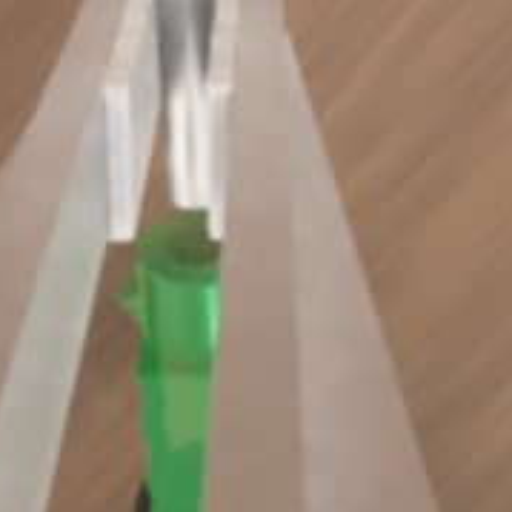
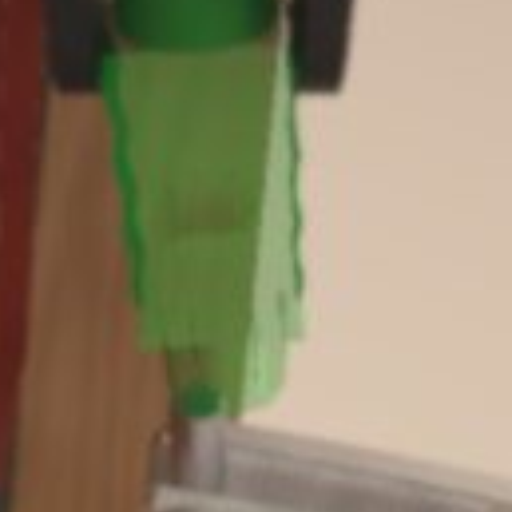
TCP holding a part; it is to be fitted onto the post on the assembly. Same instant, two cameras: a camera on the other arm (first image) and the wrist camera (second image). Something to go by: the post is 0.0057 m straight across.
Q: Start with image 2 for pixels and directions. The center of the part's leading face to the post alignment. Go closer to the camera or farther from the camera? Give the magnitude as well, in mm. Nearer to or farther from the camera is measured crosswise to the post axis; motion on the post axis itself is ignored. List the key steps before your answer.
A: Image 2: leading end at [226, 376], post at [197, 402]
Image 1: leading end at [197, 245], post at [197, 195]
Let g be the gap along the axis, d the offset away from image 2's camera, and s the offset to the right in image 2
s ≈ 2.9 mm
In image 2 it looks 2.6 mm out along the axis: 0.72 g + 0.69 d - 0.01 s = 2.6
In image 1 it looks -0.2 mm across the axis (right is positive): -0.99 d - 0.1 s = -0.2
Solving: g = 3.7 mm, d = -0.1 mm
=> farther, 0.1 mm
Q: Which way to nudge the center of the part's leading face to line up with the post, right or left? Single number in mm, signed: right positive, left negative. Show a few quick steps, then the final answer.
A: Leading end at [226, 376], post at [197, 402]
Gap along the axis ≈ 3.7 mm
Pushed straight on, it lands at [226, 403]
Its miss has a component of 28.9 px right
Scale that way ≈ 10.15 px/mm
Offset = 28.9 / 10.15 = 2.8 mm
=> -2.8
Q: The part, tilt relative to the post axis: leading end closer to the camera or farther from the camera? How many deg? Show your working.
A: If it were straight, the part would be seen about 47° from end-on
It's seen about 47° from end-on
Its back end leans 47 - 47 = 0°
=> 0°
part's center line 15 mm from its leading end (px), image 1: [206, 366]
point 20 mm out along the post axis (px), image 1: [206, 366]
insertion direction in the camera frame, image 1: [-0.03, -0.90, -0.43]
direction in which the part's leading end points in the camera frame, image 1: [-0.05, -0.87, -0.50]
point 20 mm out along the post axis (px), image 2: [197, 241]
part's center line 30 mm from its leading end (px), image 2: [204, 113]
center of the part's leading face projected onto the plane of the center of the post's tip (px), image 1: [195, 212]
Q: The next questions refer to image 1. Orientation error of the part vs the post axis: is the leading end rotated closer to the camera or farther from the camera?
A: closer
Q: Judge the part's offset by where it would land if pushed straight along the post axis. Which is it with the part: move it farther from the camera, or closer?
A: Move it farther from the camera, 2.8 mm.
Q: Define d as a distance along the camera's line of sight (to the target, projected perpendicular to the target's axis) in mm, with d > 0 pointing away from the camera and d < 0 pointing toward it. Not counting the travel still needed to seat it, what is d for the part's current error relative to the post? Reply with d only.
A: -2.8
